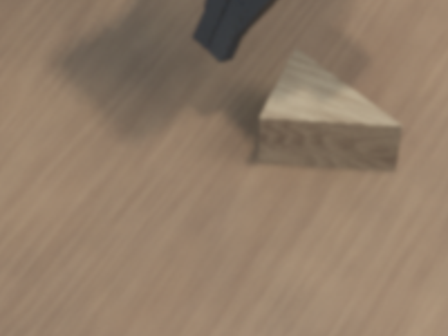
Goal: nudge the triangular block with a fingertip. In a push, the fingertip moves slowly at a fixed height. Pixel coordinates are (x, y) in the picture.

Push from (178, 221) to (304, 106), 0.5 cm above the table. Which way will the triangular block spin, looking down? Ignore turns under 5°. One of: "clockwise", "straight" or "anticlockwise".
clockwise
